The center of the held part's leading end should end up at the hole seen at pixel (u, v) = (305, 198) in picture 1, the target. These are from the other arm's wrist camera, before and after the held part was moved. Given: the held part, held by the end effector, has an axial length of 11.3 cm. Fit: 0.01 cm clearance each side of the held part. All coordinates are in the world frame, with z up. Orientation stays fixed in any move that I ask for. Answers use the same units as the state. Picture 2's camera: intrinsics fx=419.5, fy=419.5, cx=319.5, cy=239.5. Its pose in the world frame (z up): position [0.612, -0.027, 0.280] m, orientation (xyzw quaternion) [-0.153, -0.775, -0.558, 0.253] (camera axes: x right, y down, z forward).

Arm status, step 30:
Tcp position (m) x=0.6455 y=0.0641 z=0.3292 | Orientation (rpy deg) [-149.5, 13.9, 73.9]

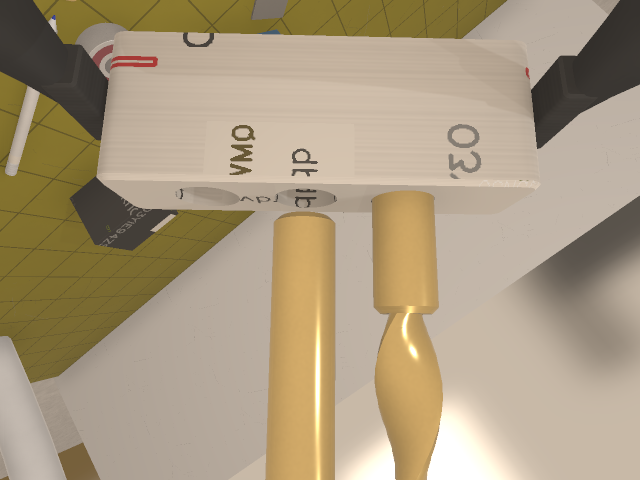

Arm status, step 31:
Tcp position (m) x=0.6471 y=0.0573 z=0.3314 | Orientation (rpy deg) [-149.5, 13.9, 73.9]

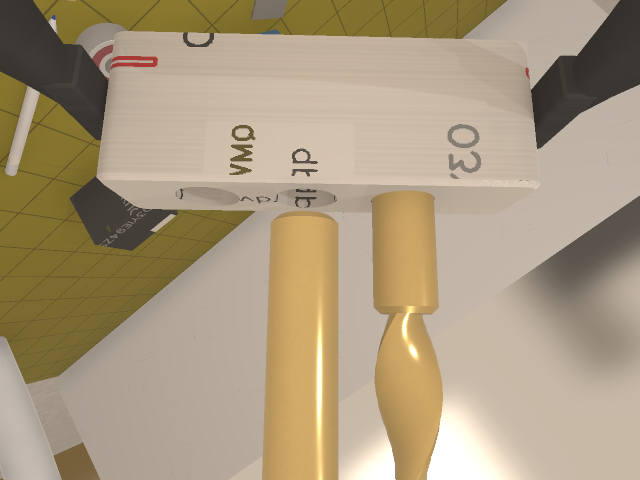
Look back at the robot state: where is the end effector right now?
x=0.6471 y=0.0573 z=0.3314
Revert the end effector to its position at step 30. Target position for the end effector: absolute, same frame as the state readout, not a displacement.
x=0.6455 y=0.0641 z=0.3292
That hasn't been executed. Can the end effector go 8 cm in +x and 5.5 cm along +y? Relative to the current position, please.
x=0.0800 y=0.0550 z=0.0000
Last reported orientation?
[-149.5, 13.9, 73.9]
